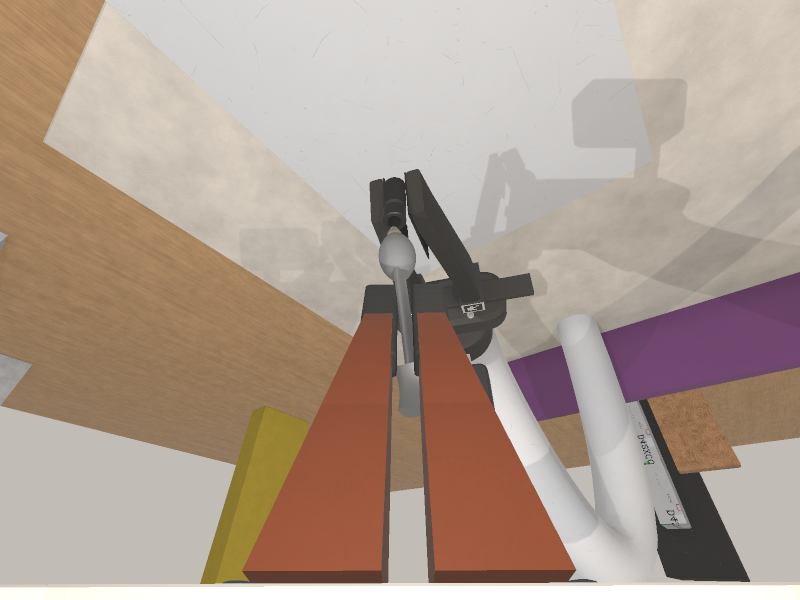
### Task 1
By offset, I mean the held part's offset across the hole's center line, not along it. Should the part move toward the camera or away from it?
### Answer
away

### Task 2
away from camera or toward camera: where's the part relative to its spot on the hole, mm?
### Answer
toward camera, 4.4 mm

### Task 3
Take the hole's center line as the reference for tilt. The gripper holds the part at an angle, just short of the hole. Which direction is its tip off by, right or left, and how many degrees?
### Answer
Left, 6 degrees

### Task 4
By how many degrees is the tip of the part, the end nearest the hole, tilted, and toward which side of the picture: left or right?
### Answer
6° to the left
